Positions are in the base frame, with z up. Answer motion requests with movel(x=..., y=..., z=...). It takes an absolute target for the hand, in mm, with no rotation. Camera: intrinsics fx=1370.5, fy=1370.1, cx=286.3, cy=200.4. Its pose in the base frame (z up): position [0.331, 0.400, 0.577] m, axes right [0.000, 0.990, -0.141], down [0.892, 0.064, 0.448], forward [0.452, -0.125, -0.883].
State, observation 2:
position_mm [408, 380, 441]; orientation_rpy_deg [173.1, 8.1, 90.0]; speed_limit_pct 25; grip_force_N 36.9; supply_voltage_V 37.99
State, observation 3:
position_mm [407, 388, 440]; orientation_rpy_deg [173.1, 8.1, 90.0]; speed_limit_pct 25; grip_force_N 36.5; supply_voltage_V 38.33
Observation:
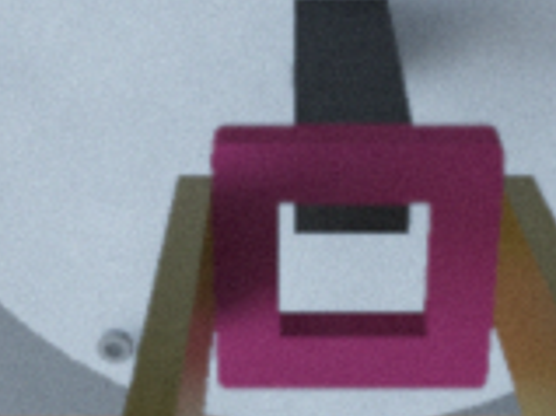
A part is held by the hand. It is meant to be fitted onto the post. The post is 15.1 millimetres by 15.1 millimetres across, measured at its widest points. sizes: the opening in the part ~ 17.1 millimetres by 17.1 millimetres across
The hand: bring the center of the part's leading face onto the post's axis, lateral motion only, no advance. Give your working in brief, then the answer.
Now at [407, 388, 440]
Move by [1, 1, 0]
x: 407 + 1 = 408
y: 388 + 1 = 389
z: 440 + 0 = 440
=> movel(x=408, y=389, z=440)
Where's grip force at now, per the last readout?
36.5 N
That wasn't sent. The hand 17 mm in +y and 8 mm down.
movel(x=407, y=405, z=432)
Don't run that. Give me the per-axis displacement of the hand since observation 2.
[-1, 8, -1]
